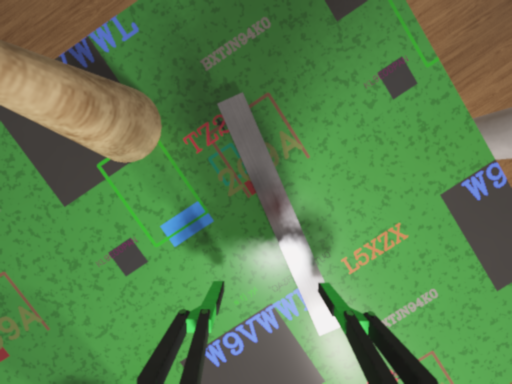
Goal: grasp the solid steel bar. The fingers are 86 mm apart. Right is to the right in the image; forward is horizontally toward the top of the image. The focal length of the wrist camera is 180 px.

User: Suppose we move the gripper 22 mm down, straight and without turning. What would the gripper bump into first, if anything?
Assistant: The solid steel bar
